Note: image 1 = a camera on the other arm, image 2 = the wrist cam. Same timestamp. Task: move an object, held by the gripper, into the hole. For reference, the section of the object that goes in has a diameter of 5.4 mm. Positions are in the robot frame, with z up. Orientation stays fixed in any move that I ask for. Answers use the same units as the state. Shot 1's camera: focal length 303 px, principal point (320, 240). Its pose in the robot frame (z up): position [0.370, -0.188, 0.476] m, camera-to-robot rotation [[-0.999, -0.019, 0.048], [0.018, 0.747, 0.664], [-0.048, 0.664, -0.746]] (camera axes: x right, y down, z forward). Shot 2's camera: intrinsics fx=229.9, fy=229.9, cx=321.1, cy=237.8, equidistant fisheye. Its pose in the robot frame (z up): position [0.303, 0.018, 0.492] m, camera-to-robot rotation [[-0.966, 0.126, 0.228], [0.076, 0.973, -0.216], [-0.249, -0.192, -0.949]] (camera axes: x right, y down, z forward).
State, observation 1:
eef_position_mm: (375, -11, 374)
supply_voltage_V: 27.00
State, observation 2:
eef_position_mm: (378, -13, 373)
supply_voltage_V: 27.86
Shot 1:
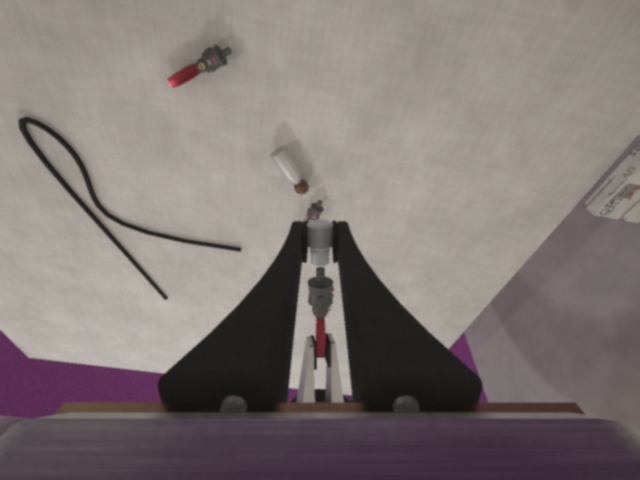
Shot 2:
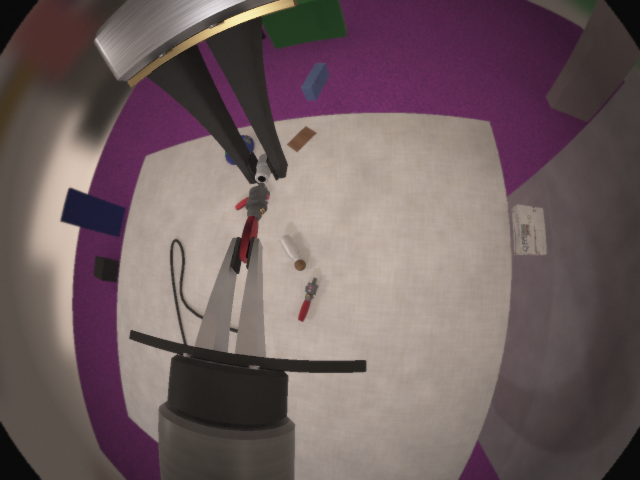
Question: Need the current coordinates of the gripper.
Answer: (378, -13, 373)

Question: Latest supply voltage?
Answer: 27.86 V
